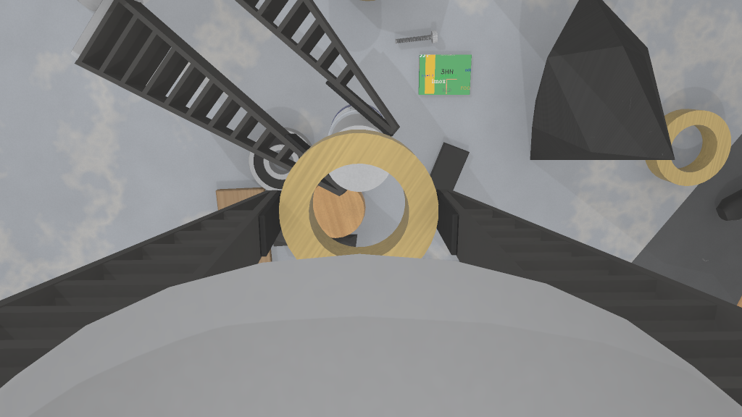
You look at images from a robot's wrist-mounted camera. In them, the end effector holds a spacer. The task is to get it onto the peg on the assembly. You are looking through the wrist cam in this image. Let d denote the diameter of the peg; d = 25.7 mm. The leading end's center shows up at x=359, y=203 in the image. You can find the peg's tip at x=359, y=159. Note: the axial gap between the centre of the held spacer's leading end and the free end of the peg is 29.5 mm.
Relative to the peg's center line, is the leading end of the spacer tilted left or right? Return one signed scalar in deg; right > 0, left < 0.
0
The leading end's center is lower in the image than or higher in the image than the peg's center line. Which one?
Lower
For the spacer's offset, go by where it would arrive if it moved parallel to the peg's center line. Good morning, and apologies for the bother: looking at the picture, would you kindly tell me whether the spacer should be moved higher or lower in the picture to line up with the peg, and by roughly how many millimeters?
Higher, by 9 mm
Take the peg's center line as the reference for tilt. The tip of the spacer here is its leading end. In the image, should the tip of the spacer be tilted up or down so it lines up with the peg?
up
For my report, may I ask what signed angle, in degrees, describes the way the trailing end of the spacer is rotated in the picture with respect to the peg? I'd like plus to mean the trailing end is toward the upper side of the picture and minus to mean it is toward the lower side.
+3°
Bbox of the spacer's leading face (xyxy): [285, 129, 431, 271]
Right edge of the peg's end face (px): x=392, y=159
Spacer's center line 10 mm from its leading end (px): x=359, y=210
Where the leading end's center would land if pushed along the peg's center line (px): x=358, y=181
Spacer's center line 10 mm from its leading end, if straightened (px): x=359, y=212
